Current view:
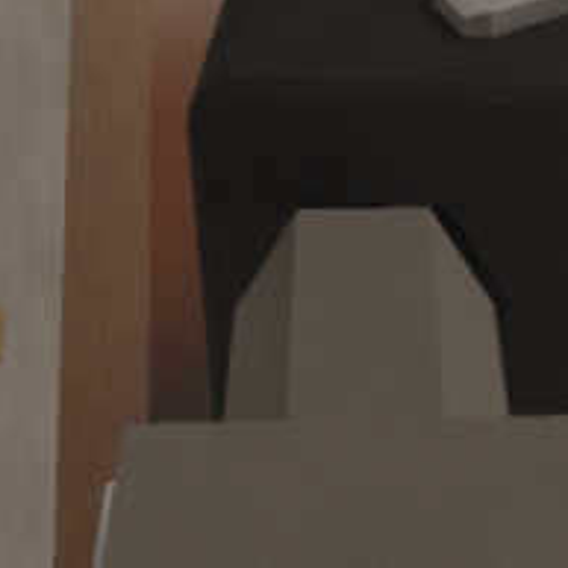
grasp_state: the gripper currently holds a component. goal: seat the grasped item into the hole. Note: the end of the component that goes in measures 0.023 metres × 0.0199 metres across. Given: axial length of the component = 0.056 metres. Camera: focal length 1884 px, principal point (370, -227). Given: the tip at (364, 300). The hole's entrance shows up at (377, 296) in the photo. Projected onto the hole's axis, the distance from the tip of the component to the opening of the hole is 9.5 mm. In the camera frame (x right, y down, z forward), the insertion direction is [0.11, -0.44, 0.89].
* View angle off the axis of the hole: 42.2°
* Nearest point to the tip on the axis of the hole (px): (366, 368)
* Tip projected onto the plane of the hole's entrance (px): (375, 230)
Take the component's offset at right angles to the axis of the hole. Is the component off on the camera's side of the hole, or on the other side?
the camera's side
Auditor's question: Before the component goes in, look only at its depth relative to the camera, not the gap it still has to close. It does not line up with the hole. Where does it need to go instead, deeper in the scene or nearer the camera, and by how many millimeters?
Deeper in the scene, 8 mm
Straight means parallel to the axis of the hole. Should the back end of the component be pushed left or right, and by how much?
Left, 5.6°
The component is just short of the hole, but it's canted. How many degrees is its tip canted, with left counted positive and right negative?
+5.6°
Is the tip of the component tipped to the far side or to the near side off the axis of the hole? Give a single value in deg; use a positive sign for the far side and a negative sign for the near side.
10.1
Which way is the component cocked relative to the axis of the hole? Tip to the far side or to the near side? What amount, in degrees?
Far side, 10.1°
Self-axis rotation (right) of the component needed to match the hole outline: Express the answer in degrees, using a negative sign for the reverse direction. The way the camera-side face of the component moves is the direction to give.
-0.6
